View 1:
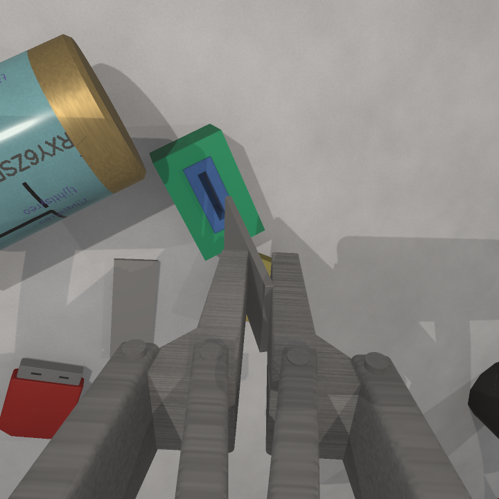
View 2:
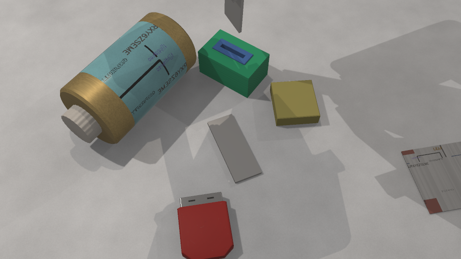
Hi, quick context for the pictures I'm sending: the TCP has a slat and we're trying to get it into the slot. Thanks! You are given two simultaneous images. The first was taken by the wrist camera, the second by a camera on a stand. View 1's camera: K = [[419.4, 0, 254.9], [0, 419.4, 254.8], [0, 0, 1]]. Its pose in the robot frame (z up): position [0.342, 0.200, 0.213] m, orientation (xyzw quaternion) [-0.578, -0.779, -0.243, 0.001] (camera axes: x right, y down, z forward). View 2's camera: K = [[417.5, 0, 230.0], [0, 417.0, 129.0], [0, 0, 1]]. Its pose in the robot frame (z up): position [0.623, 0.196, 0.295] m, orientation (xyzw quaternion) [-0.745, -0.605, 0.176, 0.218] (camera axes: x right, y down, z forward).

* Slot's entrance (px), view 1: (213, 196)
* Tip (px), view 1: (227, 223)
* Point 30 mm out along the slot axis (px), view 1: (227, 216)
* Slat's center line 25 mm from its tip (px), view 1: (240, 255)
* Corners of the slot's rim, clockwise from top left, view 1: (197, 175), (205, 171), (227, 217), (220, 220)
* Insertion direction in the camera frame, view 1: [-0.28, -0.38, 0.88]
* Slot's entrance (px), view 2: (232, 50)
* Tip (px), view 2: (232, 22)
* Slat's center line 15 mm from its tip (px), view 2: (233, 9)
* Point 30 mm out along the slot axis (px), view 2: (232, 24)
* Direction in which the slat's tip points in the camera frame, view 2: [-0.02, 0.42, 0.91]
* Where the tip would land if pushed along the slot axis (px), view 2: (232, 52)
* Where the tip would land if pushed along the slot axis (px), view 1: (210, 200)
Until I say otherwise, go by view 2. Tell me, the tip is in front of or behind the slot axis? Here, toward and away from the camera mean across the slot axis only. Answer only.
In front
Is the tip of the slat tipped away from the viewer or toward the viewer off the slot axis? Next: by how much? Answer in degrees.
Away, 8°
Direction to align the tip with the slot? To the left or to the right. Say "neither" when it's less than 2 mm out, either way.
neither
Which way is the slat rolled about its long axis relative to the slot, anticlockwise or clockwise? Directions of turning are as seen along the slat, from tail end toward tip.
Clockwise
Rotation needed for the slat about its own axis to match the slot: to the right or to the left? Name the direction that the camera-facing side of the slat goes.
Right
